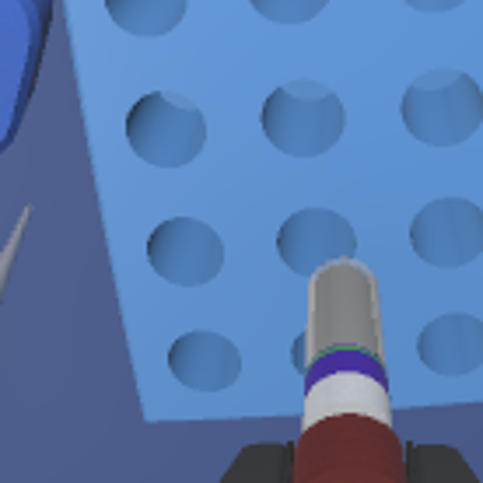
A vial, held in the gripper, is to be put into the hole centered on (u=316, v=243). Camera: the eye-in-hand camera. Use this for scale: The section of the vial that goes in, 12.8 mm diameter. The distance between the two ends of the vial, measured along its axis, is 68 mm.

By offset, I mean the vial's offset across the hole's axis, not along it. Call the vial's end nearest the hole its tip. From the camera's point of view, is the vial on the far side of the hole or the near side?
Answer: The far side

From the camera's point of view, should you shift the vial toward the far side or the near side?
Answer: The near side

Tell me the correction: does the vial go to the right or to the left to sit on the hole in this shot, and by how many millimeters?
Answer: To the left, 5 millimeters

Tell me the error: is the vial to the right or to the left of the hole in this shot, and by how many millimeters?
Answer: To the right, 5 millimeters

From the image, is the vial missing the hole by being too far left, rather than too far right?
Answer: No

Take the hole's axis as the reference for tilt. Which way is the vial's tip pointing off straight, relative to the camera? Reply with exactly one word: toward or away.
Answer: away
